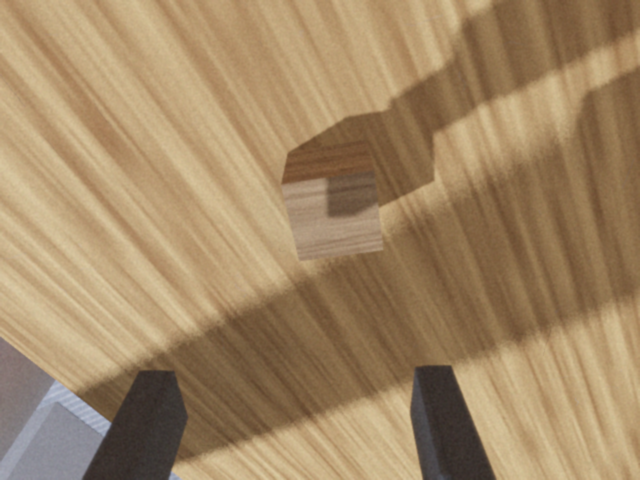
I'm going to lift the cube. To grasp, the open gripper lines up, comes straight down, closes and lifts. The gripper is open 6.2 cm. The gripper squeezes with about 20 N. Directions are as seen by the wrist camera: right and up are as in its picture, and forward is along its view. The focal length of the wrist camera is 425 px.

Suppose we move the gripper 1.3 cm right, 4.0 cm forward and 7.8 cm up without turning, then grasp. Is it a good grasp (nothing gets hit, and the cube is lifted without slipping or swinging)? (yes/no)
no
